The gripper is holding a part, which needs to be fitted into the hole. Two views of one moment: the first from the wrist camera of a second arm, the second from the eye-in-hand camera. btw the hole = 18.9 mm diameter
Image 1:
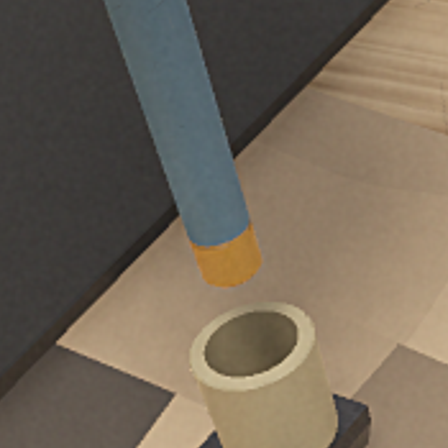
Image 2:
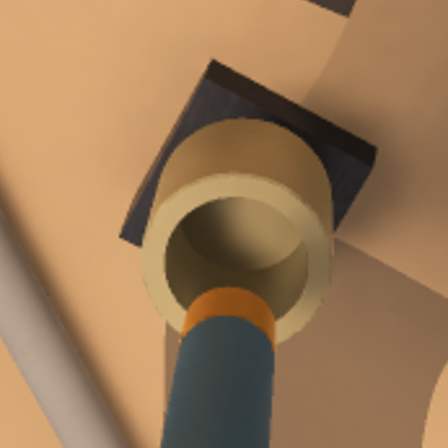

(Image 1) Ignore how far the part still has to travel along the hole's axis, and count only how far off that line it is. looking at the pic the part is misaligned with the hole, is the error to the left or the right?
to the right
